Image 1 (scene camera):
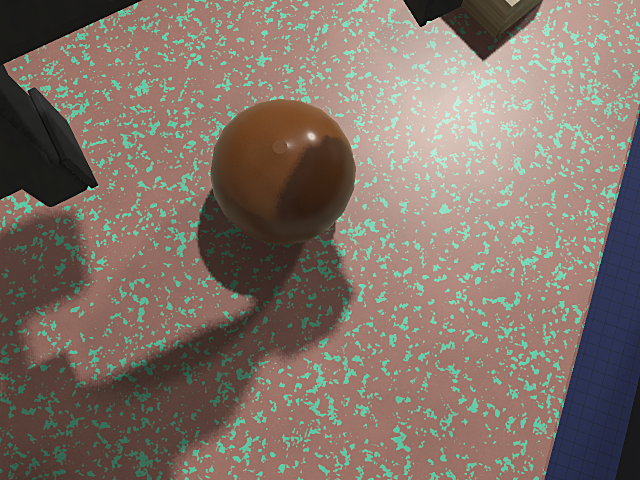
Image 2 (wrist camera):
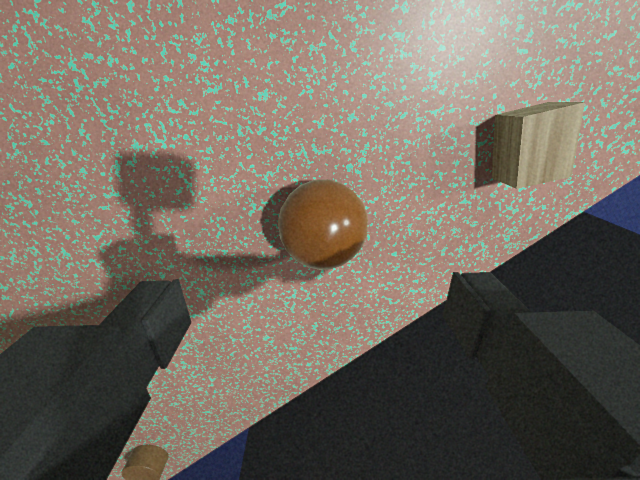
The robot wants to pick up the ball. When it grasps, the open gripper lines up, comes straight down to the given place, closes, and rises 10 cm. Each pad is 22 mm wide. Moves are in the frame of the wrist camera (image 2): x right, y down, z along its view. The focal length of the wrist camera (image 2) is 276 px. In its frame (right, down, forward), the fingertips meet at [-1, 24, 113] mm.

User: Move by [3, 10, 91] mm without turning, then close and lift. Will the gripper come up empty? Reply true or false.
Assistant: true

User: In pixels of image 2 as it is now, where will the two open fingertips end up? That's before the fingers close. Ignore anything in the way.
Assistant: [250, 287] and [394, 283]

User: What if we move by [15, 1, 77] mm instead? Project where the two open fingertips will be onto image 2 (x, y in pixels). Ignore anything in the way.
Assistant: [262, 277] and [417, 273]

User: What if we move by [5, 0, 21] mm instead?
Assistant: [218, 291] and [438, 285]

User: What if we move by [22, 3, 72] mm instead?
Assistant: [271, 282] and [430, 277]

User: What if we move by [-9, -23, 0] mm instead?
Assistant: [163, 244] and [424, 238]

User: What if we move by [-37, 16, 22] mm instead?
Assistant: [130, 323] and [350, 317]

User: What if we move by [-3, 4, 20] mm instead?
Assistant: [200, 299] and [422, 293]

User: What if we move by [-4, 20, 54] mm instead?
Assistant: [222, 314] and [399, 309]

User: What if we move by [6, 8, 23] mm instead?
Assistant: [220, 307] and [437, 301]
